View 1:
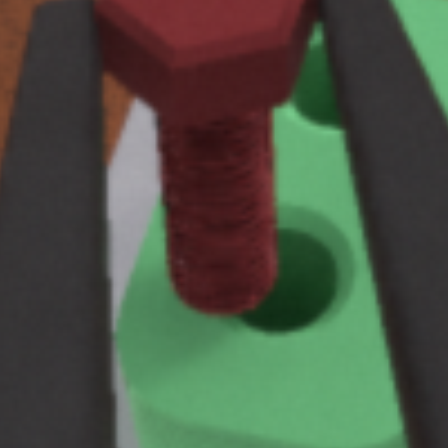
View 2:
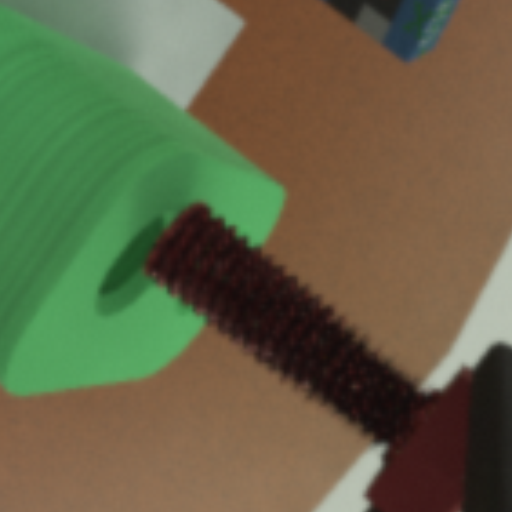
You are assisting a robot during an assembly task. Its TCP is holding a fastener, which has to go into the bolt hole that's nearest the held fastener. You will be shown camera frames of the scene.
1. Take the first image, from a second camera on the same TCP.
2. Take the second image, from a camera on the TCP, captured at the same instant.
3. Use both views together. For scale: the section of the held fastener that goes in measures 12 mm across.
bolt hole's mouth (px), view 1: [279, 271]
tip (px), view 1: [223, 272]
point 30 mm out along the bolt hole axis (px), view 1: [261, 120]
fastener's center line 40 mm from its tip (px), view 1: [209, 27]
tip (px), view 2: [172, 237]
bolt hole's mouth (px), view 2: [142, 264]
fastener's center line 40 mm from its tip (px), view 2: [430, 440]
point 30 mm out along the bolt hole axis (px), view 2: [327, 413]
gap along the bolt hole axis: 2 mm
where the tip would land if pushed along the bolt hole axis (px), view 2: [159, 227]
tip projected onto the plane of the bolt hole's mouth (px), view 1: [224, 281]
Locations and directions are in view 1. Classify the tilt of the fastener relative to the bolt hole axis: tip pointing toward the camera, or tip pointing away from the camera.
toward
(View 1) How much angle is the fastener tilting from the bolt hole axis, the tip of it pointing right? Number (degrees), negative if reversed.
-3
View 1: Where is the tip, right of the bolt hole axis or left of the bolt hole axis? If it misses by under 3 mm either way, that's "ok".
left
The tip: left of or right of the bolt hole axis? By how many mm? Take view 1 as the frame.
left, 6 mm
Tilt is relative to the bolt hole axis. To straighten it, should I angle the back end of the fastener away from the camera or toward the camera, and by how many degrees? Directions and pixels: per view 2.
Toward the camera, 6 degrees
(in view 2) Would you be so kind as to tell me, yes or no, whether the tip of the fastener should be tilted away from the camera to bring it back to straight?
Yes
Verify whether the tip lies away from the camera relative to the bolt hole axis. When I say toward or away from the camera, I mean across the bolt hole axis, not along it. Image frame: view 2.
no
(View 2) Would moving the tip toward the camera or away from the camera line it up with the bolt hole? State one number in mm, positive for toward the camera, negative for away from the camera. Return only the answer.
-4
